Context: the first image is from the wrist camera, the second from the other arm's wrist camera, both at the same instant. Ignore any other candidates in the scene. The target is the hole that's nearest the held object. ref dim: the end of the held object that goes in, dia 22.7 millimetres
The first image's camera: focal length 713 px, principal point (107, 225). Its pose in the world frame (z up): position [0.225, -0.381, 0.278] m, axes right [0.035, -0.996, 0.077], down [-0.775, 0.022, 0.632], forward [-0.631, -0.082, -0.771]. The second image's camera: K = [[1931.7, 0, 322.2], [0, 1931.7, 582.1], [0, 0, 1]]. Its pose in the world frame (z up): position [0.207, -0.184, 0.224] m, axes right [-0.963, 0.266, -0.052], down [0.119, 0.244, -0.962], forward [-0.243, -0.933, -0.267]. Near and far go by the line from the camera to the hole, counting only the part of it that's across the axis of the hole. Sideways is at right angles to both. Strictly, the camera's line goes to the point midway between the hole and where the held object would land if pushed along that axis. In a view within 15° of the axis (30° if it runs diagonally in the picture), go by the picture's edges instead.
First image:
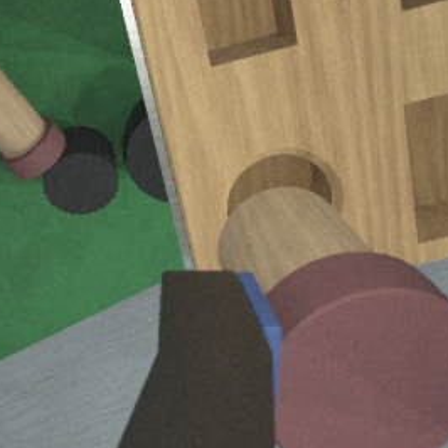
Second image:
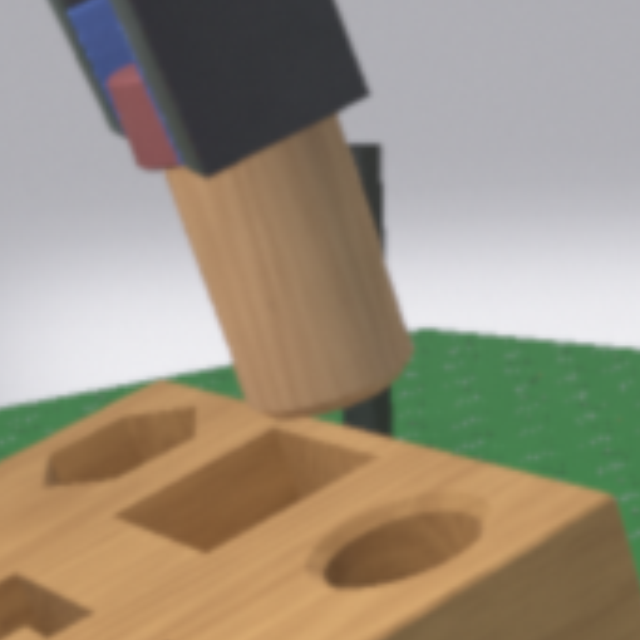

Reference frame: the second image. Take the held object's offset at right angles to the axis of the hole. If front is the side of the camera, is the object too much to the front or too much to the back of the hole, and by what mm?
Too much to the front, 7.5 mm.

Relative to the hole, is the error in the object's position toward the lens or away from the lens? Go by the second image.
Toward the lens

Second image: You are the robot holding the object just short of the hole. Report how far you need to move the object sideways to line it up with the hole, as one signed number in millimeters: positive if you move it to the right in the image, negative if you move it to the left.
+1.6 mm

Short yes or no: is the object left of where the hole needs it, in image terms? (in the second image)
Yes

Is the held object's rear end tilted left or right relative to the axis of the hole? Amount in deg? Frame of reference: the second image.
0 degrees

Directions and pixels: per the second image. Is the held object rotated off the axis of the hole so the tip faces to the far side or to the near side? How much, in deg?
near side, 3 degrees
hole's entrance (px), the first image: (281, 207)
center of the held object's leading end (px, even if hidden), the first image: (277, 241)
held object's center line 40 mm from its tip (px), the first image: (356, 363)
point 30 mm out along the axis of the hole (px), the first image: (318, 265)
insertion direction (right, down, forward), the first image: [0.00, -0.37, 0.93]
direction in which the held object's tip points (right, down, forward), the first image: [-0.04, -0.38, 0.92]
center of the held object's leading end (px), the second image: (334, 389)
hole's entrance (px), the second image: (398, 538)
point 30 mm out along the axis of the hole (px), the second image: (331, 341)
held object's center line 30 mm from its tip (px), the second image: (259, 168)
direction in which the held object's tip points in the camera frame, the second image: [0.32, 0.88, 0.36]
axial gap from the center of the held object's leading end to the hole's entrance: 26.2 mm
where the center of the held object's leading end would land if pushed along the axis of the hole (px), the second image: (394, 563)
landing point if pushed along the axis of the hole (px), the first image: (250, 193)

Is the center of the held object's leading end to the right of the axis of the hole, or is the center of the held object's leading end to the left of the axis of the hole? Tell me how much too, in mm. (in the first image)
left, 4.1 mm

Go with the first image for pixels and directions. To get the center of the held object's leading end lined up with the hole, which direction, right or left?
right
